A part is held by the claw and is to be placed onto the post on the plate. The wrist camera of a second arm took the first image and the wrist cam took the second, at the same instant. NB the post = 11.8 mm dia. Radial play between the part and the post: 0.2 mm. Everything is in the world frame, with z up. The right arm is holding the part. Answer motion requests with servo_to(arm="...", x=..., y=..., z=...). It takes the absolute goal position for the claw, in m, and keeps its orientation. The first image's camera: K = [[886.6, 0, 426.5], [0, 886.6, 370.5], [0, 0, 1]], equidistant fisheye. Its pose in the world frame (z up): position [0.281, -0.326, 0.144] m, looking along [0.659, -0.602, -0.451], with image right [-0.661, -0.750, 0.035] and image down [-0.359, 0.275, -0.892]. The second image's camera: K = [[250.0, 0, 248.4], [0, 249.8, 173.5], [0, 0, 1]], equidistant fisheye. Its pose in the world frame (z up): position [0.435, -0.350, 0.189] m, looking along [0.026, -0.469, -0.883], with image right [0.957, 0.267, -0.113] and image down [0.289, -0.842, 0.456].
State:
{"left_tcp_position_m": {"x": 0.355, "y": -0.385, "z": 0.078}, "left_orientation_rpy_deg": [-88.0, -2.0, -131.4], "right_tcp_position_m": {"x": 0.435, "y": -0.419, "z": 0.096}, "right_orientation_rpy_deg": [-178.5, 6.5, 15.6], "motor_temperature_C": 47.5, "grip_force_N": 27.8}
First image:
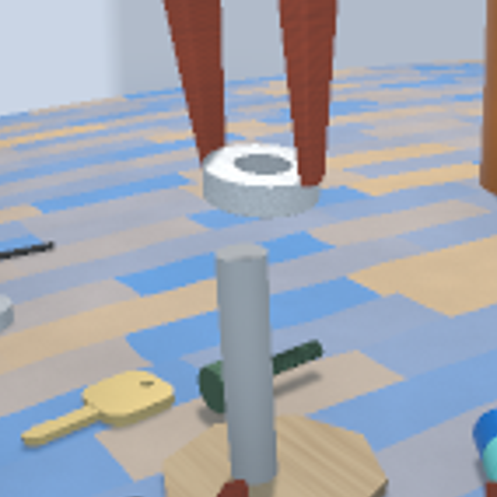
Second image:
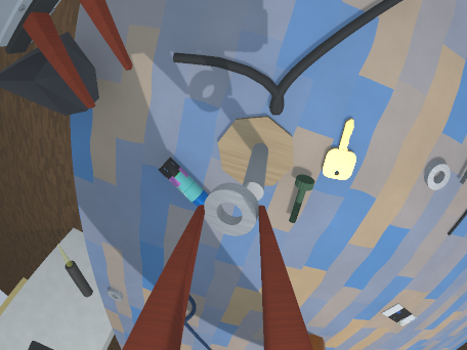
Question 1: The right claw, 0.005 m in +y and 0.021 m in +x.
servo_to(arm="right", x=0.456, y=-0.414, z=0.096)

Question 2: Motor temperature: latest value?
47.5 C

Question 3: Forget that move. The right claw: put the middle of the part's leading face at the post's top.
servo_to(arm="right", x=0.442, y=-0.418, z=0.082)
